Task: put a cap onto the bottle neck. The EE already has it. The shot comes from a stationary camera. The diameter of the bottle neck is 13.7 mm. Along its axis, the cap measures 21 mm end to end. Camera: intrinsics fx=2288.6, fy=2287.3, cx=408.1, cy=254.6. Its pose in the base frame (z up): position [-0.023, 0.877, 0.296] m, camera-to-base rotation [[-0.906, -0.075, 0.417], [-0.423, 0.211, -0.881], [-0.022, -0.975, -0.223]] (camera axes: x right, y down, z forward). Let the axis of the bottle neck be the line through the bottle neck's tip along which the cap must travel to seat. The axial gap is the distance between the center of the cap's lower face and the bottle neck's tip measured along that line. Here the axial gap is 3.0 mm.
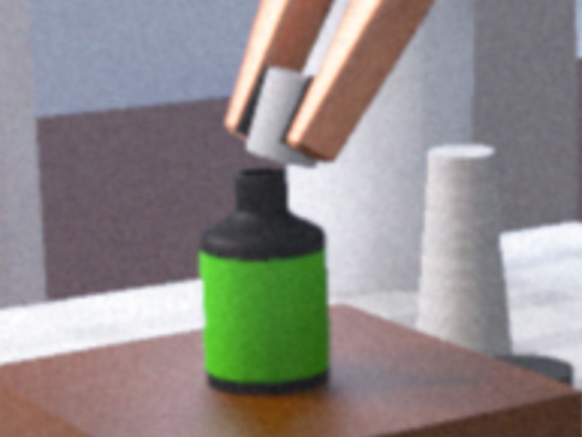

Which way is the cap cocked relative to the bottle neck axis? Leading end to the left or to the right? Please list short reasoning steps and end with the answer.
Leading end at [281, 158]
20 mm back along its center line: [303, 82]
If it were straight, that would be at [278, 80]
The difference has a component of 24.7 px to the right
At about 3.99 px/mm, that's 24.7 / 3.99 = 6.2 mm
Its tail end leans asin(6.2 / 20) = 18° that way, so its leading end points to the left
Final answer: Left

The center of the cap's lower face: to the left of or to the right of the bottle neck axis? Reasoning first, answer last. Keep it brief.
Leading end at [281, 158], bottle neck at [260, 172]
Gap along the axis ≈ 3.0 mm
Pushed straight on, it lands at [281, 170]
Its miss has a component of 21.0 px to the right
Scale that way ≈ 3.97 px/mm
Offset = 21.0 / 3.97 = 5.3 mm
Final answer: Right

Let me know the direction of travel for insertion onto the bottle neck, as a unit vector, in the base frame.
[0.00, 0.00, -1.00]

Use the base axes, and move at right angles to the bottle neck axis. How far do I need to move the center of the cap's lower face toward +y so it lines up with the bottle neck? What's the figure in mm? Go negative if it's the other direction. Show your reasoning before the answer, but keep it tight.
Move to the right ≈ -5.3 mm, along [-0.88, -0.48, 0.00]
Move further from the camera ≈ -2.1 mm, along [0.48, -0.88, 0.00]
y: -5.3 × -0.48 + -2.1 × -0.88 = 4.4 mm
Final answer: 4.4

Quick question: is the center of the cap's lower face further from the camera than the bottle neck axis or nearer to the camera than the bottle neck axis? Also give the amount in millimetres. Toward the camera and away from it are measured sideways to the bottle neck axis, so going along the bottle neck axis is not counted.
Can't tell exactly from this view: probably between 8.0 mm nearer and 9.0 mm further. I'd look again from closer, or from another side.
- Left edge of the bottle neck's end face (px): [233, 173]
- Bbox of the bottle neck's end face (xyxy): [233, 167, 287, 177]
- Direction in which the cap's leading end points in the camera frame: [-0.28, 0.95, 0.13]
